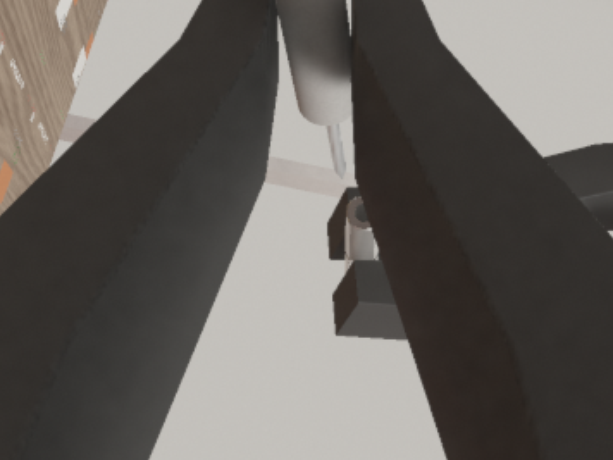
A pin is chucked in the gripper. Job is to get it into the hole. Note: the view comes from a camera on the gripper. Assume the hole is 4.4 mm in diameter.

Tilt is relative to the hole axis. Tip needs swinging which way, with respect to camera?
Away from the camera.

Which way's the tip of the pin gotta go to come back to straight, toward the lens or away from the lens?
Away

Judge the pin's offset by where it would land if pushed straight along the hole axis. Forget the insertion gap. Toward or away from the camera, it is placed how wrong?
Too much toward the camera

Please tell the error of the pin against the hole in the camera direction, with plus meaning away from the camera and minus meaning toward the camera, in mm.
-5.7 mm

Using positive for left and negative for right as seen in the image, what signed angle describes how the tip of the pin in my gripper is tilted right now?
-6°

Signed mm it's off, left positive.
5.1 mm

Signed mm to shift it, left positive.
-5.1 mm

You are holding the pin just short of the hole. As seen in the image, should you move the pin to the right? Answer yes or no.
Yes
